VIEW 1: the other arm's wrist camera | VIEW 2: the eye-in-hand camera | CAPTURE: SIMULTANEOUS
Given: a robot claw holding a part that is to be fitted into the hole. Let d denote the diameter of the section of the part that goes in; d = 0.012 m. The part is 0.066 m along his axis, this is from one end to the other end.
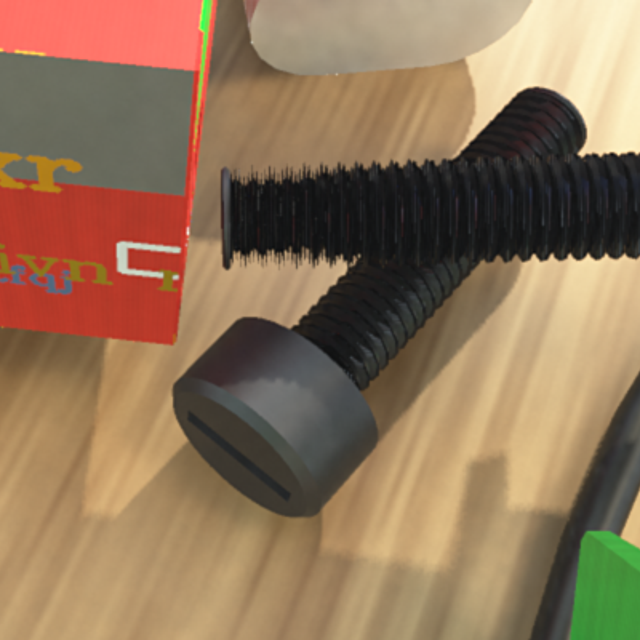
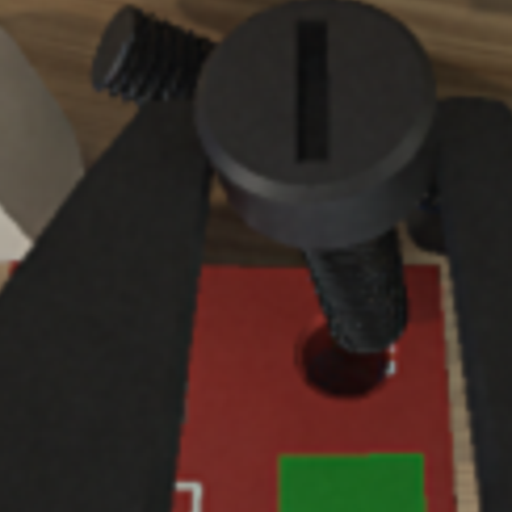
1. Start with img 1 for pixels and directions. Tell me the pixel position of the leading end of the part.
[221, 218]
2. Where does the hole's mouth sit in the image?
[194, 169]
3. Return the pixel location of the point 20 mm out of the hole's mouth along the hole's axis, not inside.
[376, 188]
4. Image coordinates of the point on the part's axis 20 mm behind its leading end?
[402, 213]
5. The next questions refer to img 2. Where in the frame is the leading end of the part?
[368, 317]
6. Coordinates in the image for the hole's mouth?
[346, 353]
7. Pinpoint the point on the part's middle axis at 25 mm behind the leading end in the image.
[352, 253]
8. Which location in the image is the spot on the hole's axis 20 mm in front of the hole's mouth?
[346, 294]
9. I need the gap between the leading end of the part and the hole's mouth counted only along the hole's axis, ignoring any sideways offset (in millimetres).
3.6
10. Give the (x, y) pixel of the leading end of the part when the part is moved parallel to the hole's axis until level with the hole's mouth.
[368, 327]
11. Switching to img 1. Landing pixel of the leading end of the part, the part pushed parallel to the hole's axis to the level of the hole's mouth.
[190, 215]
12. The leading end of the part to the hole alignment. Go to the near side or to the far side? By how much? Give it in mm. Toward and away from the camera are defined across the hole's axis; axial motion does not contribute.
1.7 mm to the near side
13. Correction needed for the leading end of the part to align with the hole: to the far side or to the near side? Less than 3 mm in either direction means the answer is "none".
none
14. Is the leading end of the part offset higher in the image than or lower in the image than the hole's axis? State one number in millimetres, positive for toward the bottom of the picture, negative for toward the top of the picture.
+5.1
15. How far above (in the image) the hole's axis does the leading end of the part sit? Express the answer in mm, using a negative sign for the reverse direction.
-5.1
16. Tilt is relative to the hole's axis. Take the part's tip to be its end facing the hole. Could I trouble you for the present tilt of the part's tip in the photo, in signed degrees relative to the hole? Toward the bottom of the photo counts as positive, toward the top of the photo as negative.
+8°
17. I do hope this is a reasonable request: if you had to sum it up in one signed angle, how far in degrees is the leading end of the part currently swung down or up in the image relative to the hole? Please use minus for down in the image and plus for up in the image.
-8°
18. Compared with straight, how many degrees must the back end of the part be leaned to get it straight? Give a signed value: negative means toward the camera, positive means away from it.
+2°
